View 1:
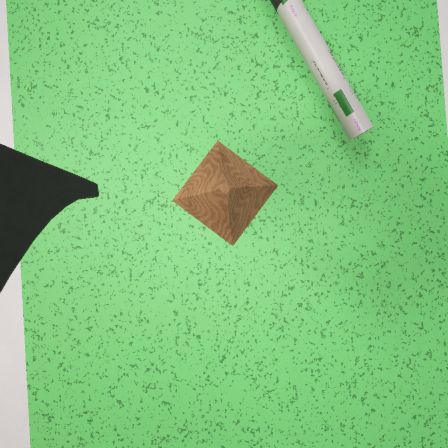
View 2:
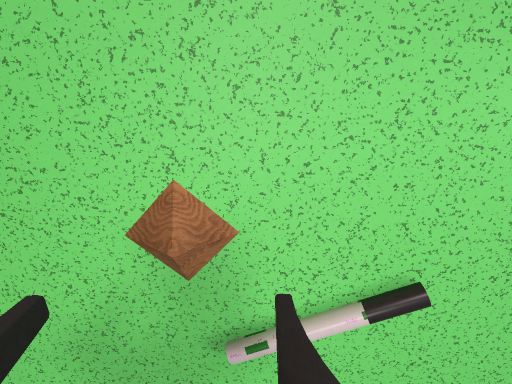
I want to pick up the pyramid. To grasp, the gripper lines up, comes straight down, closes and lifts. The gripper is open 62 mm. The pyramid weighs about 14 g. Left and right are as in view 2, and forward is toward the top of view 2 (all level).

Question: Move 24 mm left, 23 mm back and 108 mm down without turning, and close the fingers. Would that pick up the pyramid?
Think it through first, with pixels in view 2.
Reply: Open fingertips: [124, 208] and [227, 206]
Their height above the table: 5 mm
Way in: clear.
The fingers overlap it by 8 mm from their tips.
They meet a corner or a slope.
That's too steep for friction to hold.
Answer: No.

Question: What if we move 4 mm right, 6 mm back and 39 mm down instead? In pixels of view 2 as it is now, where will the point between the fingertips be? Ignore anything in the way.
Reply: [200, 246]

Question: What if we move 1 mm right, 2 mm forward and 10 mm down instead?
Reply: [173, 275]

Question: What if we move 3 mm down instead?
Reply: [163, 297]

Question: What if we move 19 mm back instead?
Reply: [167, 355]

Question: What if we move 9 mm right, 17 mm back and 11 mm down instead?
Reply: [203, 323]

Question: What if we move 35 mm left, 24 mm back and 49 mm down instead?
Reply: [118, 268]

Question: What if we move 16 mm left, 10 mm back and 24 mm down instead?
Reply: [138, 276]
